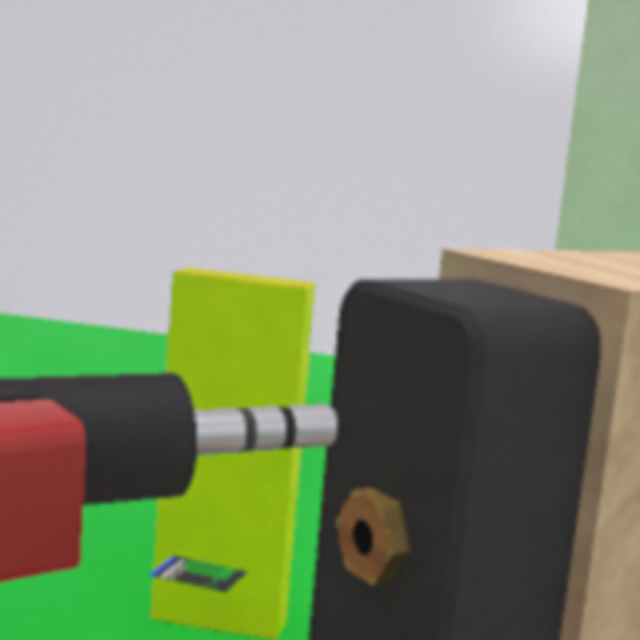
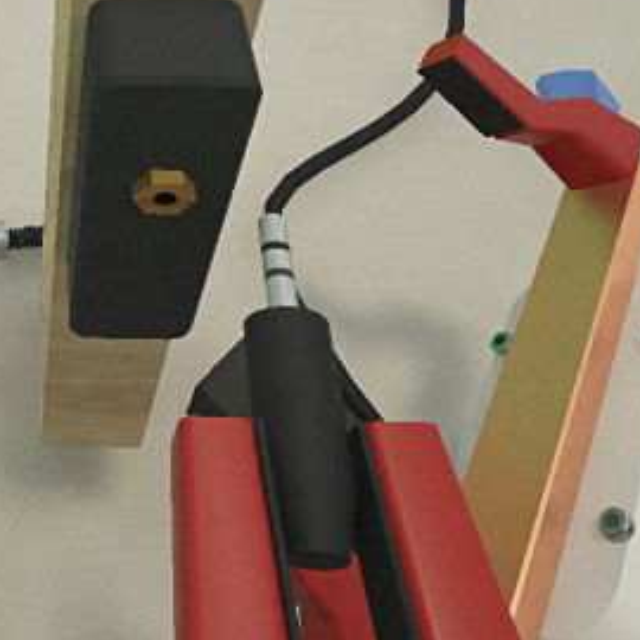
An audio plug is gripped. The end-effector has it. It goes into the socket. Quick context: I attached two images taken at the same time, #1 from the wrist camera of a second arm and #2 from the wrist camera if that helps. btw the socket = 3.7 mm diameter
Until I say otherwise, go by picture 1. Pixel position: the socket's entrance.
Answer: (363, 537)

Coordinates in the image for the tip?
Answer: (331, 424)

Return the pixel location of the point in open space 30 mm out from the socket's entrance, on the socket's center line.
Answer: (77, 584)

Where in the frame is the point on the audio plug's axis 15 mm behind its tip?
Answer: (161, 435)

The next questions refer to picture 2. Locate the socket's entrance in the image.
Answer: (165, 198)

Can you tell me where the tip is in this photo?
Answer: (271, 218)

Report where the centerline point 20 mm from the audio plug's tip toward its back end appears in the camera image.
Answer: (292, 379)

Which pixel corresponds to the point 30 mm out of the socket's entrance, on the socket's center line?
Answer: (192, 409)

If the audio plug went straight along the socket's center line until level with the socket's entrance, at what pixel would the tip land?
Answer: (252, 137)

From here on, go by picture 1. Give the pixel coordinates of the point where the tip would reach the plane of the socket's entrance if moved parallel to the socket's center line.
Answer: (445, 414)

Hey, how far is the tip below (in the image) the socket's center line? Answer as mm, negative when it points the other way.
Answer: -10.5

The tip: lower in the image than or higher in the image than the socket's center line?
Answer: Higher

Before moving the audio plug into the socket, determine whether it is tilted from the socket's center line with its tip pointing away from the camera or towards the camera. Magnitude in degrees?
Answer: 5° towards

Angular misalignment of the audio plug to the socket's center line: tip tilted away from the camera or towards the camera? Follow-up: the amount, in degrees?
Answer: 5° towards

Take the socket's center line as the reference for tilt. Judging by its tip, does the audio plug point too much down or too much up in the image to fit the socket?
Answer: down

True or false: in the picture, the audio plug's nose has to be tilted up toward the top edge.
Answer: True

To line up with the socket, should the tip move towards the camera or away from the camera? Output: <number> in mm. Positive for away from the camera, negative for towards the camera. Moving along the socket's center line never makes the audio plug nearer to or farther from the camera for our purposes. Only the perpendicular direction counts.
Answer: 15.5

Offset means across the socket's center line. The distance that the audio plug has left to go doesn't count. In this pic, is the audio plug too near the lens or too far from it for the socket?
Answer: Too near

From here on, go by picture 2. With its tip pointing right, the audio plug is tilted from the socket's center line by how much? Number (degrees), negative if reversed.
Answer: 5

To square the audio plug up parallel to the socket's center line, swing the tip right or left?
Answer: Left
